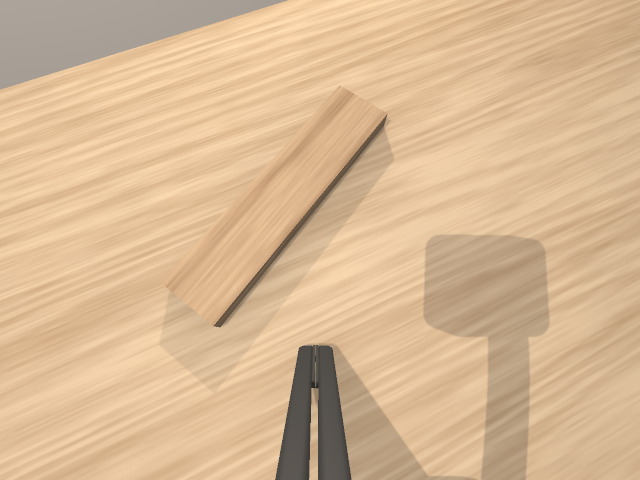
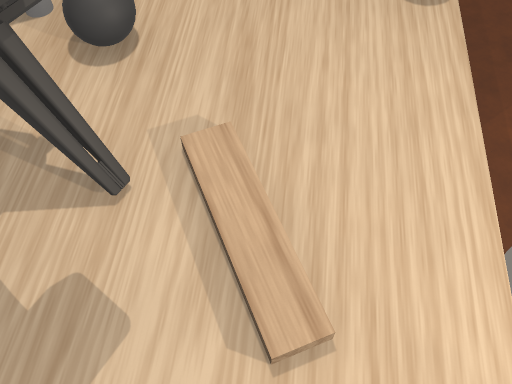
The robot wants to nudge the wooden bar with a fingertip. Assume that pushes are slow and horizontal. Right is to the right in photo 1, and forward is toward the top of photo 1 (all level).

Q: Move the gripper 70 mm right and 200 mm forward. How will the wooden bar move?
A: It slides along with almost no turn.
